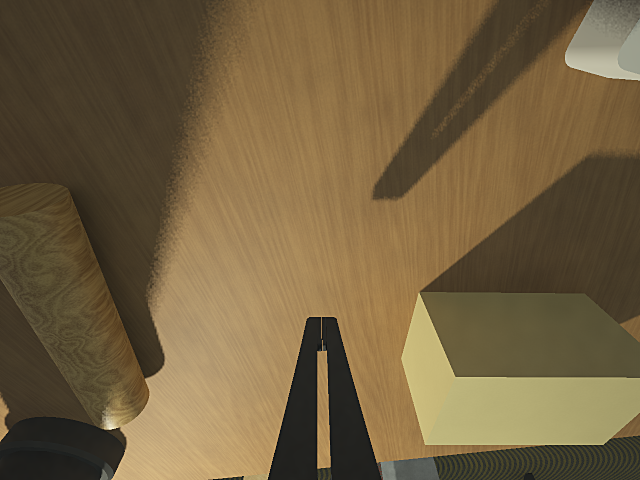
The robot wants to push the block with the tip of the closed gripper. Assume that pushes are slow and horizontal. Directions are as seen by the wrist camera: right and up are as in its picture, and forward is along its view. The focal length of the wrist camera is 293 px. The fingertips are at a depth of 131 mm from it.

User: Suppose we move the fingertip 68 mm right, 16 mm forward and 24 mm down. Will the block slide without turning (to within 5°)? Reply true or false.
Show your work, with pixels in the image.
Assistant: The push goes from (321, 319) to (455, 359).
In the image, it goes mostly right.
The center of mass is at (508, 366). Projected to the push's height, it's at (514, 375).
The push's line passes through the center of mass.
Pushing right, through the center of mass, slides it with almost no turn.
Answer: true
